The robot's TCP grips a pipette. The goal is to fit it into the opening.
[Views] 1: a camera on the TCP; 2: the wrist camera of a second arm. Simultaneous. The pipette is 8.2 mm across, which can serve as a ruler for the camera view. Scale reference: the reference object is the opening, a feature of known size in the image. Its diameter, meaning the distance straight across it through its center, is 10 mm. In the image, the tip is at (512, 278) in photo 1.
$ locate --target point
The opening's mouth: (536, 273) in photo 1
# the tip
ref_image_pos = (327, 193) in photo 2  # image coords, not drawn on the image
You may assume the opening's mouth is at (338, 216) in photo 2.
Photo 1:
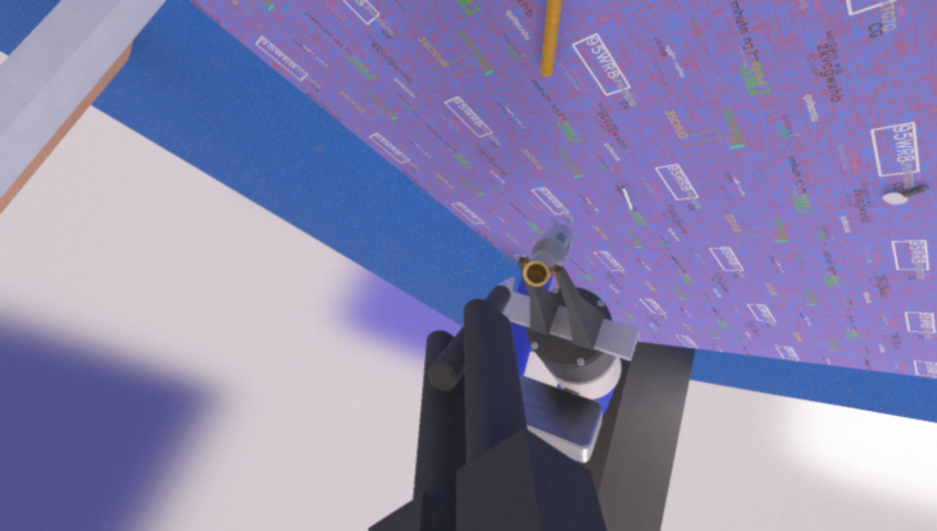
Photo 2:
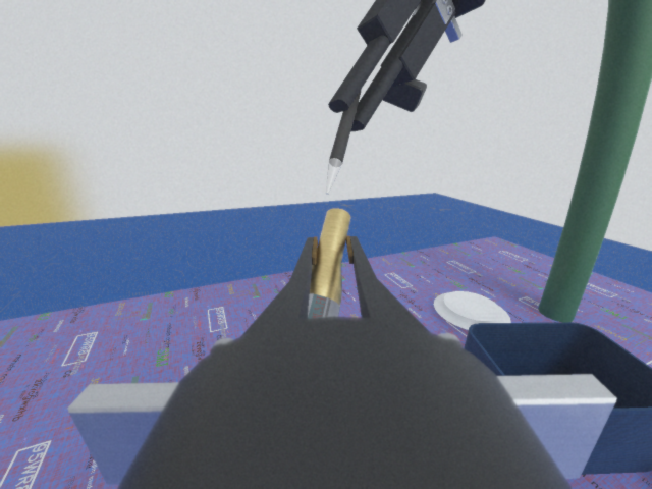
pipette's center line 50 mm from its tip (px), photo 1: (484, 317)
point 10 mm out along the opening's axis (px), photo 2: (342, 201)
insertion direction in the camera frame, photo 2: [-0.21, 0.84, -0.51]
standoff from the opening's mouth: 13 mm
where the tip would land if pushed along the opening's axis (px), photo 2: (321, 212)
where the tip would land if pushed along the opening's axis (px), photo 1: (518, 271)

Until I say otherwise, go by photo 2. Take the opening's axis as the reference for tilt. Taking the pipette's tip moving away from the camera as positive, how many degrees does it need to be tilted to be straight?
-2°

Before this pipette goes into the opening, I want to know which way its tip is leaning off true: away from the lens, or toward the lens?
Away from the lens

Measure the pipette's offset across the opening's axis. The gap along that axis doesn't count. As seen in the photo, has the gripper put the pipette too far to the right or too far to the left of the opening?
It has put it too far to the left.

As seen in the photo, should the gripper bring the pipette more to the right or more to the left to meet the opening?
It should bring it more to the right.

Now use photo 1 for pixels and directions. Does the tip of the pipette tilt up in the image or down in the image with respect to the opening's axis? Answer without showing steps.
up

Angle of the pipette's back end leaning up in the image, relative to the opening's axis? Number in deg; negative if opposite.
-2
